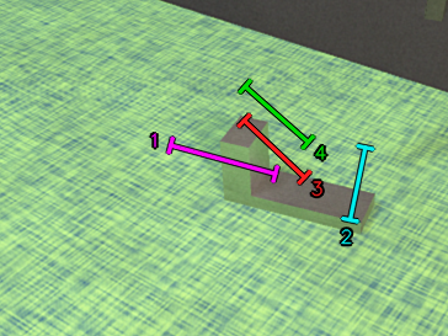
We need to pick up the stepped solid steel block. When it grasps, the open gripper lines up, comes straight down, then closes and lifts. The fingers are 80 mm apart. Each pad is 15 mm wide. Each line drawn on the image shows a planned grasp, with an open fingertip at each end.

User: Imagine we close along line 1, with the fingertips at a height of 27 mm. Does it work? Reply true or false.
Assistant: true
